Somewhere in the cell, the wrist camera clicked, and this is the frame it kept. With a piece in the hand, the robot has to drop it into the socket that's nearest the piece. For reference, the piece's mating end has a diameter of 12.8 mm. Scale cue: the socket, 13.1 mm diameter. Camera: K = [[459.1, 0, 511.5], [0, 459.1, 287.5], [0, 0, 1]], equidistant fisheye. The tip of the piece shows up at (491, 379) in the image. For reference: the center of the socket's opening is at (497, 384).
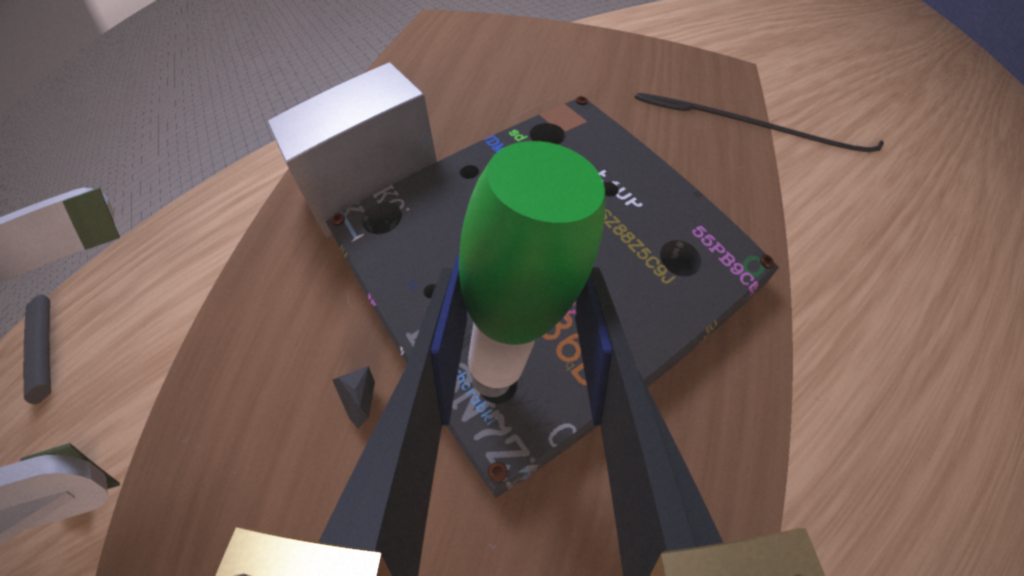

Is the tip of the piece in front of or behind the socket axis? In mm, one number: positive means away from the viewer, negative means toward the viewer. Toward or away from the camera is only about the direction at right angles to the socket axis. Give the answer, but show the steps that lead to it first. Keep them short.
Bottom at (491, 379), socket at (497, 384)
Gap along the axis ≈ 9.1 mm
Pushed straight in, it lands at (492, 387)
Its miss has a component of 2.5 px toward the viewer
Scale that way ≈ 2.74 px/mm
Offset = 2.5 / 2.74 = 0.9 mm
Answer: -0.9
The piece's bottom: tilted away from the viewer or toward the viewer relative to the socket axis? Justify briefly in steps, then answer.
Bottom at (491, 379)
50 mm back along its center line: (514, 295)
If it were straight, that would be at (478, 307)
The difference has a component of 7.6 px away from the viewer
At about 3.82 px/mm, that's 7.6 / 3.82 = 2.0 mm
Its back end leans asin(2.0 / 50) = 2° that way, so its bottom points toward the viewer
Answer: Toward
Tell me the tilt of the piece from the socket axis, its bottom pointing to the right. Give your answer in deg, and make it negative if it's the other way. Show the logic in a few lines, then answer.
Bottom at (491, 379)
50 mm back along its center line: (514, 295)
If it were straight, that would be at (478, 307)
The difference has a component of 37.7 px to the right
At about 4.35 px/mm, that's 37.7 / 4.35 = 8.7 mm
Its back end leans asin(8.7 / 50) = 10° that way, so its bottom points to the left
Answer: -10
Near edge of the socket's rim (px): (500, 402)
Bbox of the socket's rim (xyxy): [479, 366, 516, 402]
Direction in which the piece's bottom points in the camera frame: [-0.15, 0.56, 0.82]
